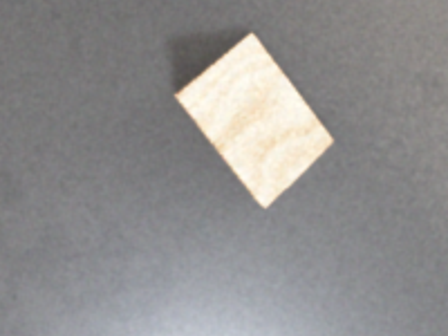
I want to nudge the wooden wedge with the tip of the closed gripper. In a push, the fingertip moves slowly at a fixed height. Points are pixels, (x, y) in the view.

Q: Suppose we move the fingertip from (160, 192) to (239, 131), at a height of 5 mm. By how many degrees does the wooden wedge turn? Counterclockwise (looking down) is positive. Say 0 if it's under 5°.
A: 0
